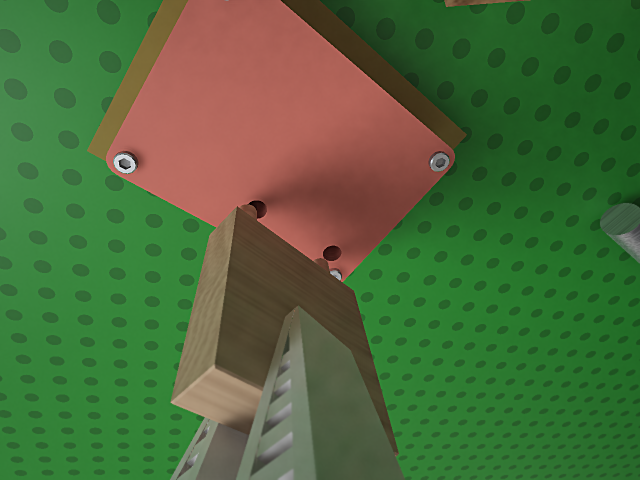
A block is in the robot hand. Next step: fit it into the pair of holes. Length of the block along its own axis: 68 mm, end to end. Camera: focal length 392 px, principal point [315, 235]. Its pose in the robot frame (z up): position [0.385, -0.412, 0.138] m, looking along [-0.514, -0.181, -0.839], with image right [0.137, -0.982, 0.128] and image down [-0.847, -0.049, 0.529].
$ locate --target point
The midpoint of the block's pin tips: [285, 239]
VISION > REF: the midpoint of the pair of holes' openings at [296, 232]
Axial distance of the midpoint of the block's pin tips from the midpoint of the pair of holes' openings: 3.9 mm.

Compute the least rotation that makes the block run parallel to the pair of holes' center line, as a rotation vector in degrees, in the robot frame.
[2, 1, 0]
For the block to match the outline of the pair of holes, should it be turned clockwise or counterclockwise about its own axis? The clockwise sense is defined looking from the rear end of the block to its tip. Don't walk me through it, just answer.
Counterclockwise
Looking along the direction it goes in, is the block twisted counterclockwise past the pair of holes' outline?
No.
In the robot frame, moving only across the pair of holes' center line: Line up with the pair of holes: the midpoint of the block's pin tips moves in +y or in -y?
-y
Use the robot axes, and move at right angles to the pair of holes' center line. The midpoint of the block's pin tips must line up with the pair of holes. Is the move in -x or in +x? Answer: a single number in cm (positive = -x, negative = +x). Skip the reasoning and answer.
-0.06
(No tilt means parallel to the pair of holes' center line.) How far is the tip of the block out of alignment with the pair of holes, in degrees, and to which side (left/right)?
1.7 degrees, right
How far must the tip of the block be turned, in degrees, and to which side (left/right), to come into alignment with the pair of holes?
1.7 degrees, left
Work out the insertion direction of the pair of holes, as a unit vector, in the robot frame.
[0.00, 0.00, -1.00]
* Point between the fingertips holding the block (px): [292, 354]
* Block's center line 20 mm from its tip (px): [287, 276]
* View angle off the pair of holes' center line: 32.0 degrees
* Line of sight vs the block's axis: 33.4 degrees
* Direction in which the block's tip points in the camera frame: [-0.10, -0.54, 0.84]
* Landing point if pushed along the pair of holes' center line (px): [284, 233]
